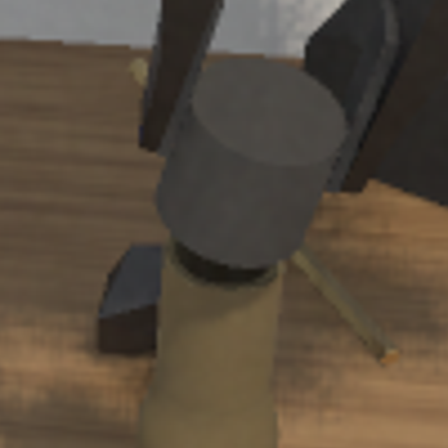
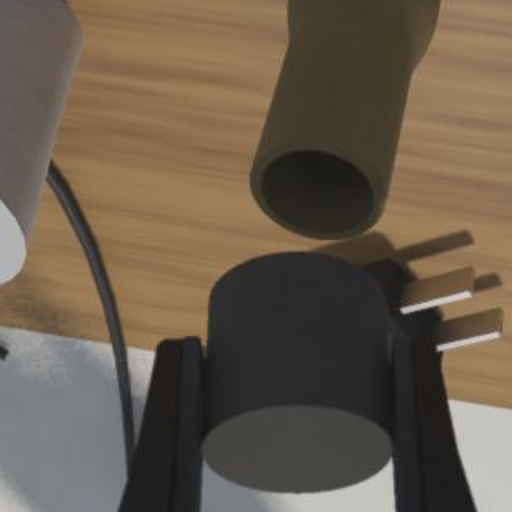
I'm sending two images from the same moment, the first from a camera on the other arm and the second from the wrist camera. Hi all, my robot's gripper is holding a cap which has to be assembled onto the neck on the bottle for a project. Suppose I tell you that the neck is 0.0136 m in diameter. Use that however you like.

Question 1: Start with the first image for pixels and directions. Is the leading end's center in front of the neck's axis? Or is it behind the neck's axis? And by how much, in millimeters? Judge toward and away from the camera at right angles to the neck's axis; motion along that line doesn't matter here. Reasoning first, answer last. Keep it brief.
The first image: leading end at (229, 214), neck at (224, 252)
The second image: leading end at (297, 303), neck at (317, 193)
Let g be the gap along the axis, d the offset away from the first image's camera, and s the offset to the right in the first image
s ≈ 0.2 mm
In the first image it looks 4.3 mm out along the axis: 0.76 g + 0.65 d = 4.3
In the second image it looks 10.6 mm out along the axis: 0.72 g - 0.69 d - 0.07 s = 10.6
Solving: g = 9.9 mm, d = -5.0 mm
=> In front, 5.0 mm
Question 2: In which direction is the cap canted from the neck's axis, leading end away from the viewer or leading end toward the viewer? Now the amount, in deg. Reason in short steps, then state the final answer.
Leading end at (229, 214)
10 mm back along its center line: (253, 150)
If it were straight, that would be at (235, 144)
The difference has a component of 3.1 px toward the viewer
At about 5.65 px/mm, that's 3.1 / 5.65 = 0.5 mm
Its tail end leans asin(0.5 / 10) = 3° that way, so its leading end points away from the viewer
=> Away, 3 degrees
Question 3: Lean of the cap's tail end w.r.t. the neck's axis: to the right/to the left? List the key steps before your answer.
Leading end at (229, 214)
10 mm back along its center line: (253, 150)
If it were straight, that would be at (235, 144)
The difference has a component of 18.1 px to the right
At about 9.42 px/mm, that's 18.1 / 9.42 = 1.9 mm
Its tail end leans asin(1.9 / 10) = 11° that way, so its leading end points to the left
=> Right
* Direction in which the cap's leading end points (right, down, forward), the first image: [-0.10, 0.75, 0.66]
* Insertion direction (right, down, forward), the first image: [0.08, 0.81, 0.58]
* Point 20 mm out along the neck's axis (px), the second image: (277, 356)
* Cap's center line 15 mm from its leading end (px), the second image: (297, 442)
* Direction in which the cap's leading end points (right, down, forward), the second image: [-0.02, -0.87, 0.50]
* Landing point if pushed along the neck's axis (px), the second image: (315, 228)
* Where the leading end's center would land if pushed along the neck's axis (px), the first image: (223, 280)
